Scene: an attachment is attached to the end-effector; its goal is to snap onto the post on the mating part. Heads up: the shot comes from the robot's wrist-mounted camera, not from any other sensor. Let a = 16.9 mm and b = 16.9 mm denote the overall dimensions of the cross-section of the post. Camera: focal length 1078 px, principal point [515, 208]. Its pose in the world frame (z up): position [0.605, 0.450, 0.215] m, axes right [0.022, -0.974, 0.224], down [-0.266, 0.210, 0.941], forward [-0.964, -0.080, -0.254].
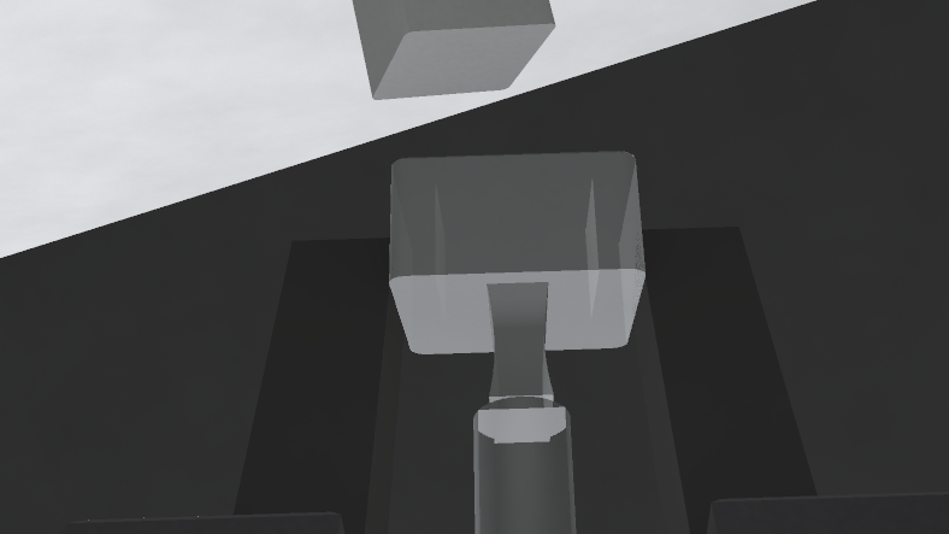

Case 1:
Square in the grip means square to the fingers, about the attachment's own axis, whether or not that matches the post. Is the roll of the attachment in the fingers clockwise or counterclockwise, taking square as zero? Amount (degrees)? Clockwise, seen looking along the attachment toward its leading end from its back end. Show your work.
Across its leading end, its midline runs from [402, 209] to [626, 202]
Square in the fingers, that would run from [402, 209] to [626, 202]
So it's rolled about 0°
Answer: 0°

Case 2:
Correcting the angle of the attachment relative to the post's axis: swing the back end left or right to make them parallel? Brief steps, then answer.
Leading end at [514, 205]
30 mm back along its center line: [523, 460]
If it were straight, that would be at [574, 459]
The difference has a component of 50.0 px left
At about 9.18 px/mm, that's 50.0 / 9.18 = 5.4 mm
Its back end leans asin(5.4 / 30) = 10° that way, so its leading end points right
Answer: Right

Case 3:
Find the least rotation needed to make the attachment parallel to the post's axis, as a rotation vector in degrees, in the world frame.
[11, -10, 0]

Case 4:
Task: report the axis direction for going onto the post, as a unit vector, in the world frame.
[0.00, 0.00, -1.00]

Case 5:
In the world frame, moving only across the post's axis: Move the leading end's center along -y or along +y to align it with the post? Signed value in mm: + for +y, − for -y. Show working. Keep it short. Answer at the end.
Move right ≈ -2.2 mm, along [0.07, -1.00, 0.00]
Move farther from the camera ≈ -12.8 mm, along [-1.00, -0.07, 0.00]
y: -2.2 × -1.0 + -12.8 × -0.07 = 3.1 mm
Answer: 3.1

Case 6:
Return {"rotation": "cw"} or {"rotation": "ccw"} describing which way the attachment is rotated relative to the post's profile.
{"rotation": "ccw"}

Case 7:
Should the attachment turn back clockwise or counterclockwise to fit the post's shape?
clockwise

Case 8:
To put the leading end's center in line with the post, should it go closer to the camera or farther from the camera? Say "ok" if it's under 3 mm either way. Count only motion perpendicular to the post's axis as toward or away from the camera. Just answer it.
Closer

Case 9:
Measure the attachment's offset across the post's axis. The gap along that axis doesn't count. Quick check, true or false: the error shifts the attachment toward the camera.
False

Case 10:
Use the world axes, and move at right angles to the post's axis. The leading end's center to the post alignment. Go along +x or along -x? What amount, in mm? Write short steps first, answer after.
Move right ≈ -2.2 mm, along [0.07, -1.00, 0.00]
Move farther from the camera ≈ -12.8 mm, along [-1.00, -0.07, 0.00]
x: -2.2 × 0.07 + -12.8 × -1.0 = 12.6 mm
Answer: 12.6 mm +x

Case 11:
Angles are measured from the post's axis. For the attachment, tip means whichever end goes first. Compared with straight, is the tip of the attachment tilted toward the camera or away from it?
The tip is tilted 11° away from the camera.

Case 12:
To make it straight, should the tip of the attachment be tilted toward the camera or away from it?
The tip should be tilted 11° toward the camera.
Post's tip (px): [461, 63]
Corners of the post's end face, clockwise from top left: [406, 31], [558, 23], [507, 89], [370, 100]
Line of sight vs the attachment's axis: 65°
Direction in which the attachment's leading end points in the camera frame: [-0.03, -0.91, 0.42]
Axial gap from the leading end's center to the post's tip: 13.7 mm
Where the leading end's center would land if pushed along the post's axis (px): [489, 99]
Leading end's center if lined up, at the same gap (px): [488, 180]
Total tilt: 15°
